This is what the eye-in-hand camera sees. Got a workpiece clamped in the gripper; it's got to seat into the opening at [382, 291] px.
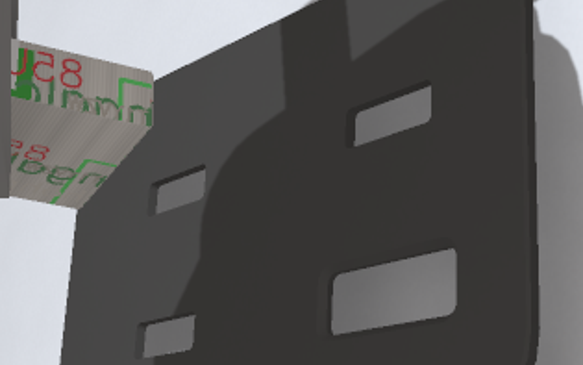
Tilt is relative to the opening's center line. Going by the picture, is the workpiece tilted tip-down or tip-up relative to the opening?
tip-up

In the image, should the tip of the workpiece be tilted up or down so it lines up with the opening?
down

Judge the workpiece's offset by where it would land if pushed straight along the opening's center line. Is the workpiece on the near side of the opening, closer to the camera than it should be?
Yes

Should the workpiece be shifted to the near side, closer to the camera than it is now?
No

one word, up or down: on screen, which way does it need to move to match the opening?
down

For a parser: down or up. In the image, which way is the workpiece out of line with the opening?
up

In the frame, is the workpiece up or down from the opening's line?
It's up from the line in the frame.

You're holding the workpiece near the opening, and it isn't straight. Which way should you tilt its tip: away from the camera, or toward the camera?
away

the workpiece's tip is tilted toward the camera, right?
yes

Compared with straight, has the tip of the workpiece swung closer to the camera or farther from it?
closer
